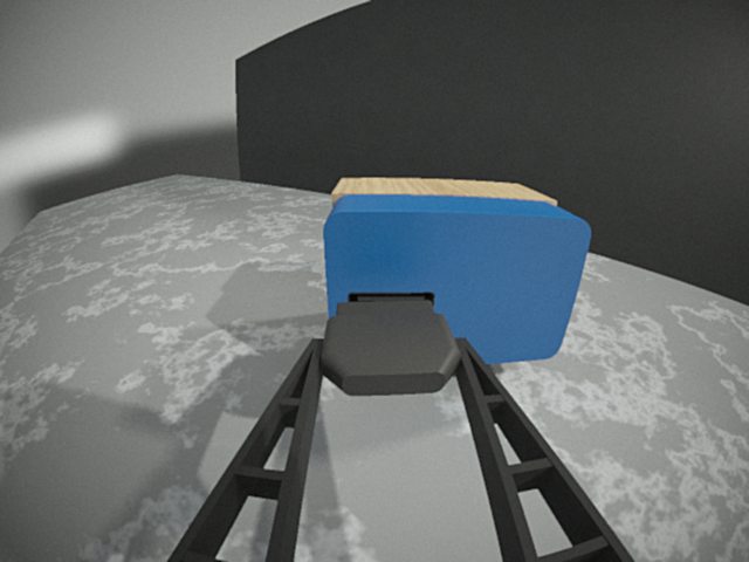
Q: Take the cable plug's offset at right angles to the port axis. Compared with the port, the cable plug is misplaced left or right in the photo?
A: Left

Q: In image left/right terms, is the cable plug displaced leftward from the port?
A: Yes

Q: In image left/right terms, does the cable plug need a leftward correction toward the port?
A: No

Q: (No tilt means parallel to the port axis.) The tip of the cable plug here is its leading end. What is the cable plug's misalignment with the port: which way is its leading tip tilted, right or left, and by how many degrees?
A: Left, 2.1 degrees

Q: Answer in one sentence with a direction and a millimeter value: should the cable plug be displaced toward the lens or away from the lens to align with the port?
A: It should be displaced 3.8 mm away from the lens.
